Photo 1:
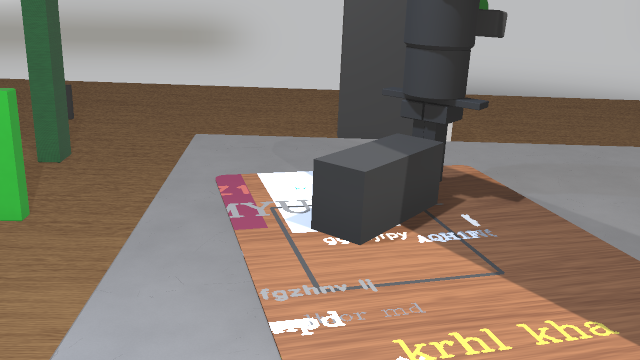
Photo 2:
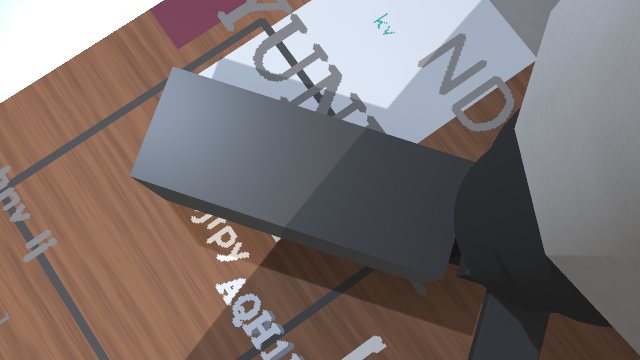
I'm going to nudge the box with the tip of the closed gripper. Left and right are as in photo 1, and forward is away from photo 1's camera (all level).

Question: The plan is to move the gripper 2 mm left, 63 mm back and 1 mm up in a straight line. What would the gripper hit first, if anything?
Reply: The box
